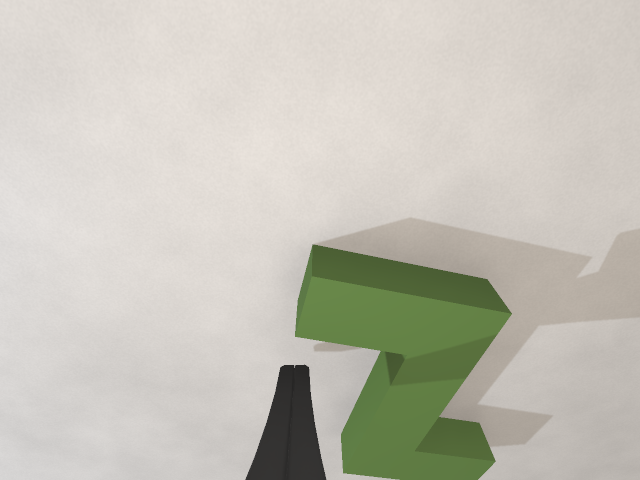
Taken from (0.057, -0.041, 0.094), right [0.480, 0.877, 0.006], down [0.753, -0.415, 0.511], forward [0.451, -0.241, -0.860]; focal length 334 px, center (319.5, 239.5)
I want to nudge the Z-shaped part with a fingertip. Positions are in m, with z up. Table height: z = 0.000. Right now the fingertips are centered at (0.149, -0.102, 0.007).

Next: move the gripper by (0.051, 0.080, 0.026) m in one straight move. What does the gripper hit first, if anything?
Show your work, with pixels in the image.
Path of the gripper's tip: (295, 367) to (572, 442)
Height above the table: 0.007 m to 0.033 m
After 0.030 m, a finger hits the Z-shaped part at (385, 397).
Answer: The Z-shaped part

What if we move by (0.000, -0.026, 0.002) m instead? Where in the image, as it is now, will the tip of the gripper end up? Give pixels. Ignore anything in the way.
(238, 392)
